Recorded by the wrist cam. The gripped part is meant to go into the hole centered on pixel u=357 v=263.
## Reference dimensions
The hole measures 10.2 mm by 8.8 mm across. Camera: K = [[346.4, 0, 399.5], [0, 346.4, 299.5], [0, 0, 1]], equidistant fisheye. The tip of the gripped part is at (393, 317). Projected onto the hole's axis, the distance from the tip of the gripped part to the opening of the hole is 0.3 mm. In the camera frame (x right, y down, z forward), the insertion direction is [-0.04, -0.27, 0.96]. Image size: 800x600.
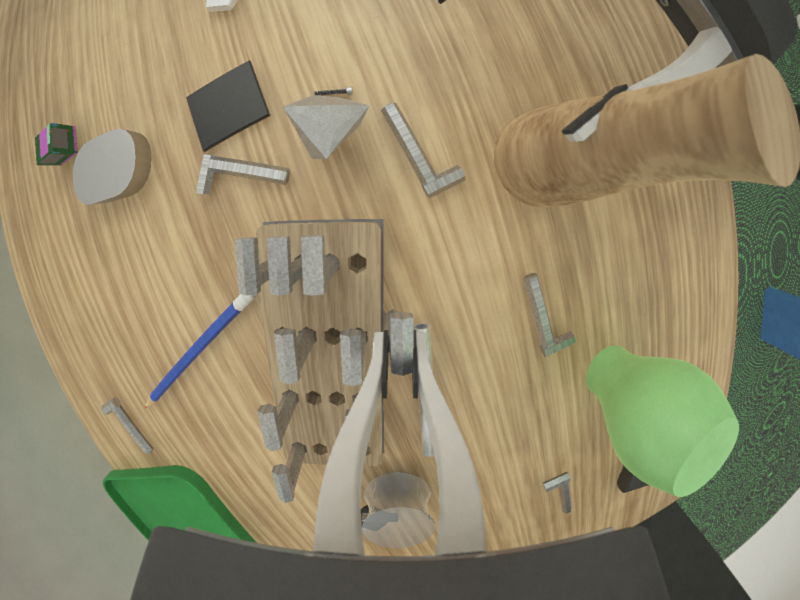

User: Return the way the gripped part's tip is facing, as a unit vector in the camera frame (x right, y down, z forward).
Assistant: [-0.08, -0.27, 0.96]
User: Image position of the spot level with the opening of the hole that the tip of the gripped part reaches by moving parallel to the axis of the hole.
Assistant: (393, 317)
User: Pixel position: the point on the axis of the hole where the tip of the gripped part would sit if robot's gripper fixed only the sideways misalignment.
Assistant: (357, 264)
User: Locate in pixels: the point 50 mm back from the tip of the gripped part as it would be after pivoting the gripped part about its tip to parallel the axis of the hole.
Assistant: (395, 358)
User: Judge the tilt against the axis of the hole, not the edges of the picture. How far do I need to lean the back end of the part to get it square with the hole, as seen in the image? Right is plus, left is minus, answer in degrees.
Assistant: -2°
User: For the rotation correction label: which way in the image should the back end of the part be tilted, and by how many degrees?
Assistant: Left, 2°
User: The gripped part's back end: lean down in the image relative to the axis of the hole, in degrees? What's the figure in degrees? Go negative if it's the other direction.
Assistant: 0
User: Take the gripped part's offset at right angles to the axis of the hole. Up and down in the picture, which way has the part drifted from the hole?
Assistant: Down
